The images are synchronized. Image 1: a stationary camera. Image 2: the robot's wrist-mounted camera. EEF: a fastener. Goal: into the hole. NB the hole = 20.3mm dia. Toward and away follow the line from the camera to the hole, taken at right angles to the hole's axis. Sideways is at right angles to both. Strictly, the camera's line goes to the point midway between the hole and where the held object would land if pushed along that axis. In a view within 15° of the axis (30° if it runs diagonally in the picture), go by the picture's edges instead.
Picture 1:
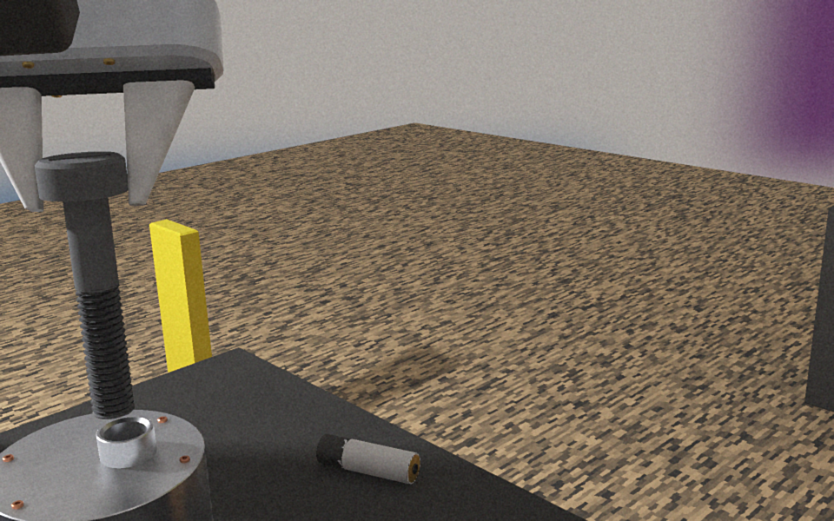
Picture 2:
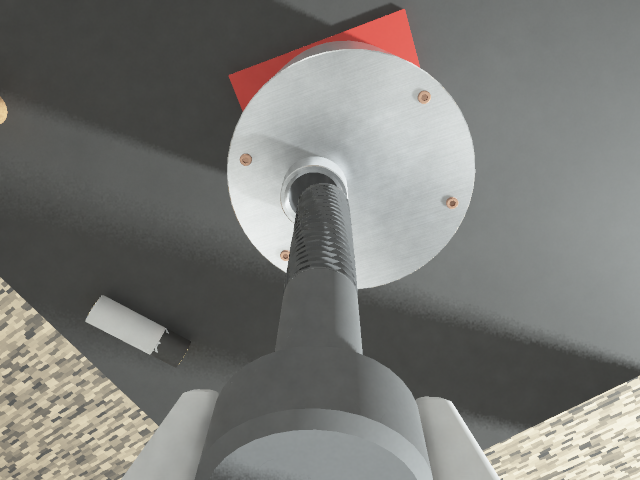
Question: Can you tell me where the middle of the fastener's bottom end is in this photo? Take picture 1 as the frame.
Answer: [113, 411]

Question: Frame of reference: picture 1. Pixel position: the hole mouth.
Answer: [124, 428]

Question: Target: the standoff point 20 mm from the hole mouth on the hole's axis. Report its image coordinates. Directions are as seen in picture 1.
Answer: [119, 391]

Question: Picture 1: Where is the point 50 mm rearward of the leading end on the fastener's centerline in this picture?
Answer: [100, 312]

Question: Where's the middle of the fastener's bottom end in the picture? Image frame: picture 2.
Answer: [323, 206]

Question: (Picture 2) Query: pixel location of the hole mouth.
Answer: [314, 198]

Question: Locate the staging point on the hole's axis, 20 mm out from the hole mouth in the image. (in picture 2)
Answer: [312, 216]

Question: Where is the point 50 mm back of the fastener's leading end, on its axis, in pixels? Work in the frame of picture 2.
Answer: [321, 274]

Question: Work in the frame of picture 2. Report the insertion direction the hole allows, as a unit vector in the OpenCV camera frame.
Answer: [0.02, -0.39, 0.92]

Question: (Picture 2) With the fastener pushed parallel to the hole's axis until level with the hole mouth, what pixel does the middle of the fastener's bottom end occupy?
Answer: [323, 198]

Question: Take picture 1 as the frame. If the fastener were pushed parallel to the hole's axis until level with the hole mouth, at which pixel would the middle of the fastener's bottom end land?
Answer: [116, 429]

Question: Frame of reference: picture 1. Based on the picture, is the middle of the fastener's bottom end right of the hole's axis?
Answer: No

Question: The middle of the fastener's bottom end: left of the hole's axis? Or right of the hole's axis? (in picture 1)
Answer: Left

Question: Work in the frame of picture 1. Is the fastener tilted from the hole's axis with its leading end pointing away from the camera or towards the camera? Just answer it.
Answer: Towards

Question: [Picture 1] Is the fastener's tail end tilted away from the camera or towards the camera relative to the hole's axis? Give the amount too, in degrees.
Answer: Away, 3 deg

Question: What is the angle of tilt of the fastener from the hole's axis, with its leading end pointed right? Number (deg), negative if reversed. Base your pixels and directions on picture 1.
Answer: -1

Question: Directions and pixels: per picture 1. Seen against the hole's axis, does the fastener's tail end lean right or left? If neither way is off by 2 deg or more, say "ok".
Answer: ok
